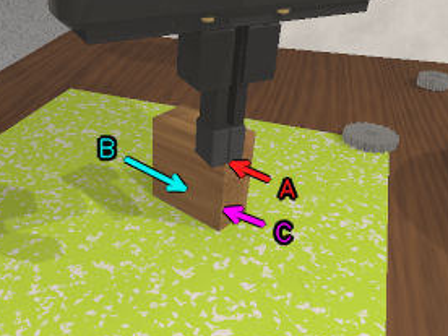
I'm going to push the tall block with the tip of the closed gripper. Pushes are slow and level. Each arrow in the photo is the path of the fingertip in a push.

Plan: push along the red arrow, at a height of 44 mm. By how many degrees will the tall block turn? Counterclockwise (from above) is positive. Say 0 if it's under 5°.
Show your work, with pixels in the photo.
The push goes from (267, 179) to (232, 164).
In the photo, it goes mostly left.
The center of mass is at (200, 166). Projected to the push's height, it's at (201, 150).
The push's line passes through the center of mass.
Pushing left, through the center of mass, slides it with almost no turn.
Answer: 0
